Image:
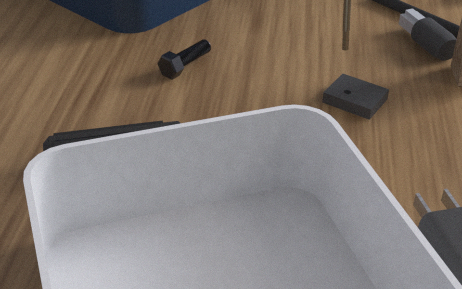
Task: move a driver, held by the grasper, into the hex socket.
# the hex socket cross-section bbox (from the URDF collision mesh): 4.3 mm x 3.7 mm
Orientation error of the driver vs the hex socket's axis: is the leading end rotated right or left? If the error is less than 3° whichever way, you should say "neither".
Right

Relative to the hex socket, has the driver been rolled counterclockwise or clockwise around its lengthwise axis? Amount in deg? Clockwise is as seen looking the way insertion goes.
Can't tell exactly from this view: somewhere between 41.0° clockwise and 21.0° counterclockwise. I'd look again from closer, or from another side.

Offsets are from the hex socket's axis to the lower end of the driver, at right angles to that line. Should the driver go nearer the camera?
No
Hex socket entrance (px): (347, 91)
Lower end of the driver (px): (345, 49)
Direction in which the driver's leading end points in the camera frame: [0.05, 0.82, 0.57]
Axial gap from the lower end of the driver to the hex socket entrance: 29.7 mm
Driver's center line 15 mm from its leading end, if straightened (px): (348, 21)
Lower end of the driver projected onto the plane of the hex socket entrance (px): (338, 100)
